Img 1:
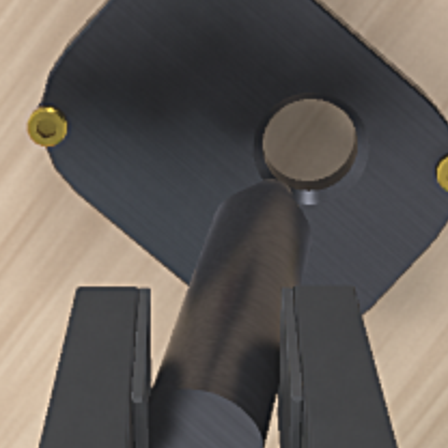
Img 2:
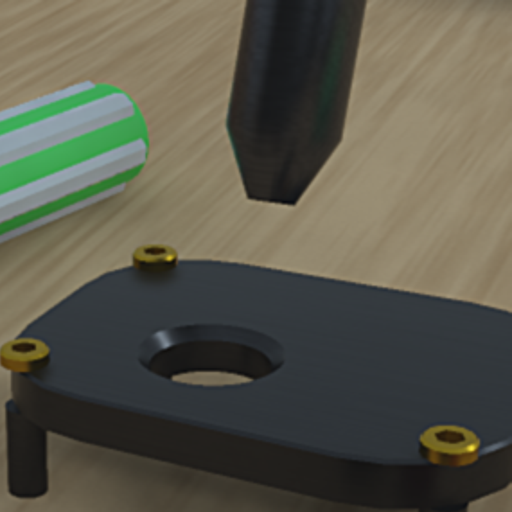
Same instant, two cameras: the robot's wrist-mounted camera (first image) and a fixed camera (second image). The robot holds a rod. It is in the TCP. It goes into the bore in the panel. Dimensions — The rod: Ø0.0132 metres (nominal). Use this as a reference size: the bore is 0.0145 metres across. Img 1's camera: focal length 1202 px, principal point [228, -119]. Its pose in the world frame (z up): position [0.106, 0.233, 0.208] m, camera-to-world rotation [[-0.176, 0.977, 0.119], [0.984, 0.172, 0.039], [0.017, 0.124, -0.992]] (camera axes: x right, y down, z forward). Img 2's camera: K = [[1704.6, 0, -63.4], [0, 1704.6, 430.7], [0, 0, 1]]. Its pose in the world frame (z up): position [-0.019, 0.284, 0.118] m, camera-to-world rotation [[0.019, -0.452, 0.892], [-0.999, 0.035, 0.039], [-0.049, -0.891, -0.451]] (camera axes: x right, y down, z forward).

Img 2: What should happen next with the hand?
Swing the rod's rear end 8° to the left and 19° toward the viewer, pivoting on its leading end. Shift the rod 6.3 mm to the left and 2.2 mm toward the viewer. Then guide it straight in.

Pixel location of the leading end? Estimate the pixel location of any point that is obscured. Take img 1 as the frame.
[273, 195]

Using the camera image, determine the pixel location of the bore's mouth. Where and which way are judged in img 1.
[311, 148]

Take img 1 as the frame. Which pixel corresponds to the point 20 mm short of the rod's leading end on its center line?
[243, 297]

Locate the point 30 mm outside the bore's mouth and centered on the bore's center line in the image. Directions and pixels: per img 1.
[331, 231]

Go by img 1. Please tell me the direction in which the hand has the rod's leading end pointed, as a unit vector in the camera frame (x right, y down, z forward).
[0.21, -0.37, 0.90]

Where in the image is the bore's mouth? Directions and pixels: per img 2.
[210, 353]

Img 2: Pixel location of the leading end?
[271, 202]

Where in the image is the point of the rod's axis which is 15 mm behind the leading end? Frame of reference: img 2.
[294, 69]

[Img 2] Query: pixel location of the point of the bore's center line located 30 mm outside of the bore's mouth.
[217, 104]

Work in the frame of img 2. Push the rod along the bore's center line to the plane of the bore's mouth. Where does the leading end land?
[265, 347]

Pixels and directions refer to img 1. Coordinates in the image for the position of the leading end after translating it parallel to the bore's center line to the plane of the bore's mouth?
[266, 149]

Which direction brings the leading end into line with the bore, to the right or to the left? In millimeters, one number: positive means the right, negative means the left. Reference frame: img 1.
6.6

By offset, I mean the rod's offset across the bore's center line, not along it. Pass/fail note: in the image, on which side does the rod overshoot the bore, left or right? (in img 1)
Left
